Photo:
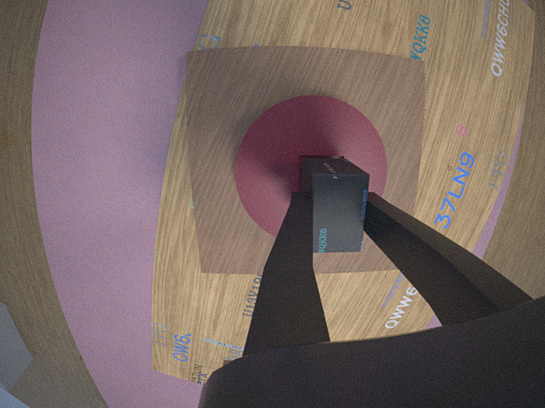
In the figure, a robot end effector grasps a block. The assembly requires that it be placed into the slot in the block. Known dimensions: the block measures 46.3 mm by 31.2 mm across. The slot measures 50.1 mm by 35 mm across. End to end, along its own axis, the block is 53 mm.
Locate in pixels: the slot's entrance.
x=320, y=187
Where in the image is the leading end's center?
x=323, y=189
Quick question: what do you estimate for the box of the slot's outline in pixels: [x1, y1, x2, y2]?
[297, 155, 344, 217]
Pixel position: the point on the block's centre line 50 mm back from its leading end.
x=338, y=213
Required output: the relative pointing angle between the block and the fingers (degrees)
1 degree
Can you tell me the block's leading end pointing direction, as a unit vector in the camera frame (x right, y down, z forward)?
[0.01, -0.33, 0.94]
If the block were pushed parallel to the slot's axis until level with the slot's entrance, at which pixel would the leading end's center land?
x=320, y=185
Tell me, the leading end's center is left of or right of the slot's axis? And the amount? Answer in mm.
left, 0.2 mm
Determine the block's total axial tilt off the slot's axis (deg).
0 degrees
